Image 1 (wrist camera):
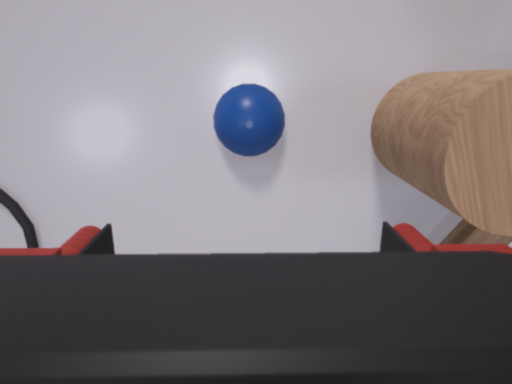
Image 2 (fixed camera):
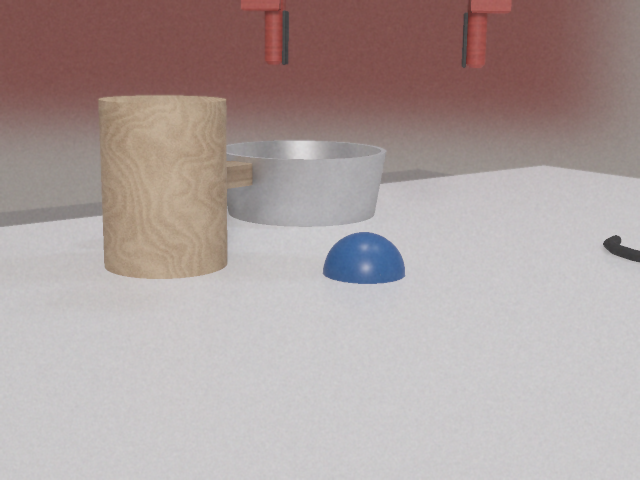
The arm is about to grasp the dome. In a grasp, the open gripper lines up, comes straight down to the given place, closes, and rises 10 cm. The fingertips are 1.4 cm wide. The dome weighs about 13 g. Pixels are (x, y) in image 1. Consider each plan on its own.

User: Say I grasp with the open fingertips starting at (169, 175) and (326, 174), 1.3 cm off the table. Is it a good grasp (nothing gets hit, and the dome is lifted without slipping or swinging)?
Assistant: No

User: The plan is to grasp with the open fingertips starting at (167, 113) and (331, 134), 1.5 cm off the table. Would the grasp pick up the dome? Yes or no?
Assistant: No
